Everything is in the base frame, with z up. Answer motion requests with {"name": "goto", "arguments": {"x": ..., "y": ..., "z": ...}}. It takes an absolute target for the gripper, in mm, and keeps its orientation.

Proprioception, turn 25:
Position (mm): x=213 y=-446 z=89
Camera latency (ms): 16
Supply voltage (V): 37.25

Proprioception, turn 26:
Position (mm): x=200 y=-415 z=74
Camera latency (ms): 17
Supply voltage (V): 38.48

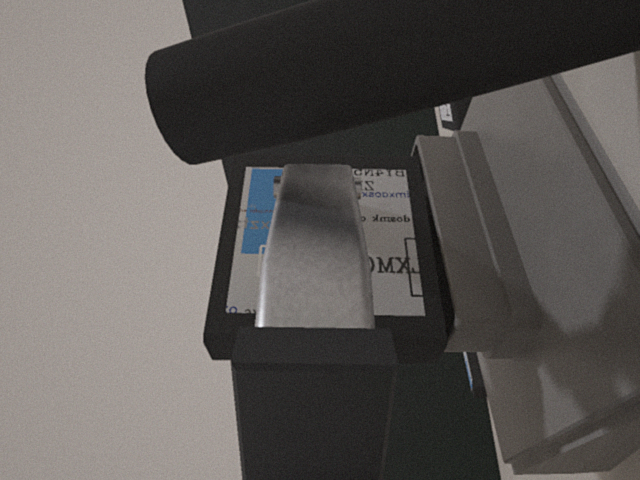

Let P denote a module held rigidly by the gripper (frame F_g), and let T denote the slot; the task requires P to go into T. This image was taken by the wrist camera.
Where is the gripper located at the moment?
x=200 y=-415 z=74
